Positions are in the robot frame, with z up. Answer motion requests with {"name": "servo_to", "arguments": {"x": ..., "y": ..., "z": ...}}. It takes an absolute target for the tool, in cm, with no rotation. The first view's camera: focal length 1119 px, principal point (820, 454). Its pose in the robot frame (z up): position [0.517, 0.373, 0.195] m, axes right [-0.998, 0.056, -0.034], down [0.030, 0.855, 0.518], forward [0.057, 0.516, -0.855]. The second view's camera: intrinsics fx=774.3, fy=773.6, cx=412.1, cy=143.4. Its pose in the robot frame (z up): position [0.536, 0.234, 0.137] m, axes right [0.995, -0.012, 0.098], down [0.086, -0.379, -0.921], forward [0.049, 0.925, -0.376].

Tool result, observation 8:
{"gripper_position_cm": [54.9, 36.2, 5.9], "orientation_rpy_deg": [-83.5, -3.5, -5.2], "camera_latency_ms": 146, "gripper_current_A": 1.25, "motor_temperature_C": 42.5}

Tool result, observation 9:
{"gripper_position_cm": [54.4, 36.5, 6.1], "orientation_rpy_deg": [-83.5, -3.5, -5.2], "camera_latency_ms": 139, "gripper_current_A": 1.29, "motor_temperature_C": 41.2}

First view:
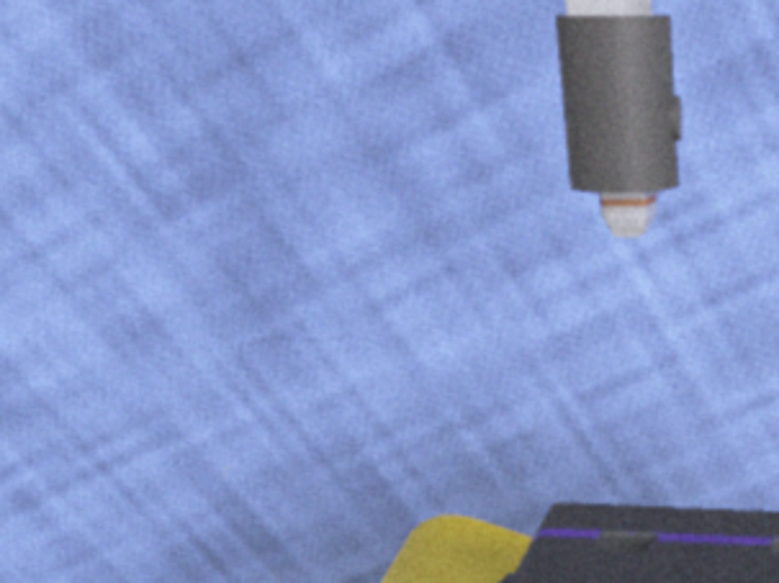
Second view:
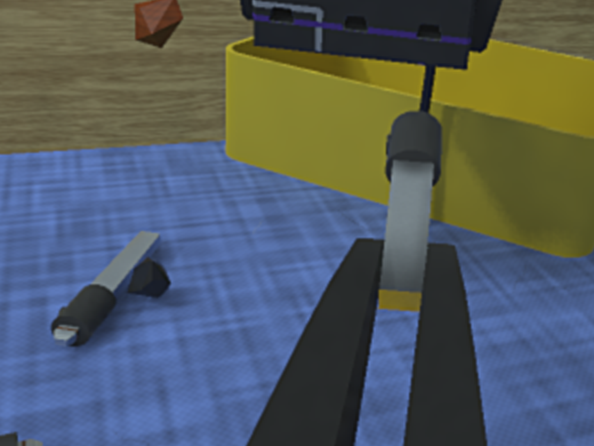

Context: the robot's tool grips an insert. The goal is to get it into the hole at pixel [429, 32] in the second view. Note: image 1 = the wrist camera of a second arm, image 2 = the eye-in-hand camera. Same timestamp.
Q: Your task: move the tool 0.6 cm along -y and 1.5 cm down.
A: {"name": "servo_to", "arguments": {"x": 54.4, "y": 35.9, "z": 4.6}}
